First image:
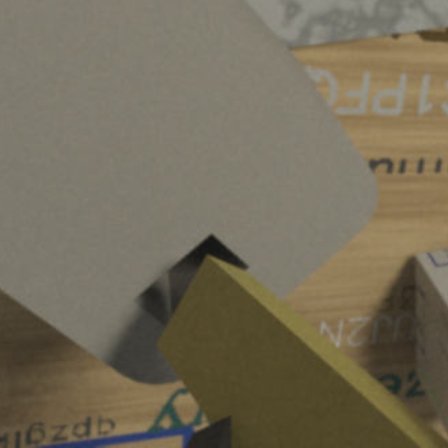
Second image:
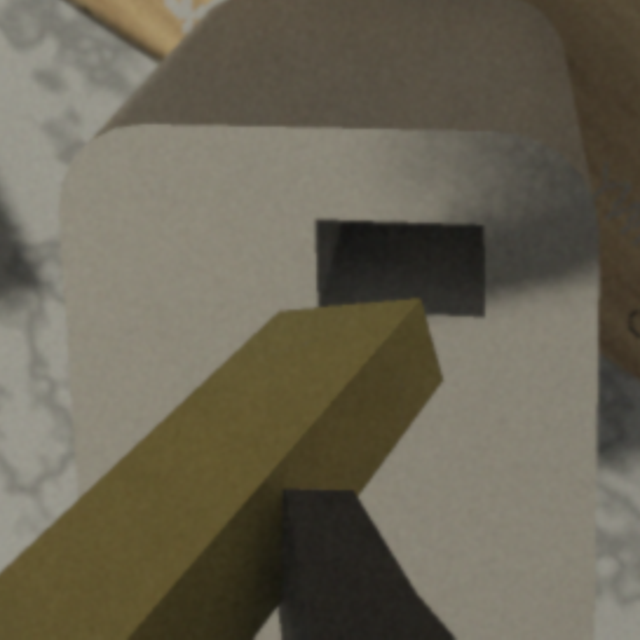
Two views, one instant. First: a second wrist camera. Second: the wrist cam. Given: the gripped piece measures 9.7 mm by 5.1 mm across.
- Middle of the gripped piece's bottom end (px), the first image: [203, 307]
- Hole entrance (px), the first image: [192, 283]
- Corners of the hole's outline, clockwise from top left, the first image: [132, 300], [211, 233], [249, 267], [173, 332]
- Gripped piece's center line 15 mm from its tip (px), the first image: [257, 366]
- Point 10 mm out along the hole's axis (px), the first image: [199, 337]
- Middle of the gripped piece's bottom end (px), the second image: [359, 344]
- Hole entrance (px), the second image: [399, 268]
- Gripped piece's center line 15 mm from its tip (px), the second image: [244, 472]
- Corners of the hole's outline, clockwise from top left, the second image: [314, 218], [484, 224], [485, 317], [317, 309]
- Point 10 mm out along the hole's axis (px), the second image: [388, 337]
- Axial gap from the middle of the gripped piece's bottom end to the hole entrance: 8.3 mm
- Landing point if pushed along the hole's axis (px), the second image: [370, 286]
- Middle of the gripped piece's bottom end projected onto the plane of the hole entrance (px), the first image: [196, 264]
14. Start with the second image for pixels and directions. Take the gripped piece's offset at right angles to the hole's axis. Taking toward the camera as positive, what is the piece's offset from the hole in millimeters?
-1.7 mm
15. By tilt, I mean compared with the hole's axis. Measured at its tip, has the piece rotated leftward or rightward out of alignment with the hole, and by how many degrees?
Rightward, 17°
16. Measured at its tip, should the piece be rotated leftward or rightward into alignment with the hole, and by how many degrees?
Leftward, 17°
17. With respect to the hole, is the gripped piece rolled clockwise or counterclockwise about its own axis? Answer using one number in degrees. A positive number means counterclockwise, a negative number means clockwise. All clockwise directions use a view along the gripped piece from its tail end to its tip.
15
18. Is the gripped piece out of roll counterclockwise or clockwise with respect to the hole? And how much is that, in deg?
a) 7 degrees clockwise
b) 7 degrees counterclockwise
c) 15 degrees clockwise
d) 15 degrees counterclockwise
d
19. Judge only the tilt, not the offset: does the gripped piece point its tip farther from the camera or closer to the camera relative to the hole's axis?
Closer
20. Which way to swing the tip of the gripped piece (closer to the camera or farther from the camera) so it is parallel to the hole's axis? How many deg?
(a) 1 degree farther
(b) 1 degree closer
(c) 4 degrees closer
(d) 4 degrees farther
d
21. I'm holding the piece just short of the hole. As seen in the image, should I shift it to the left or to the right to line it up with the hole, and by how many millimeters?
To the right, 1.6 mm
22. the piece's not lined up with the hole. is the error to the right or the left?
to the left
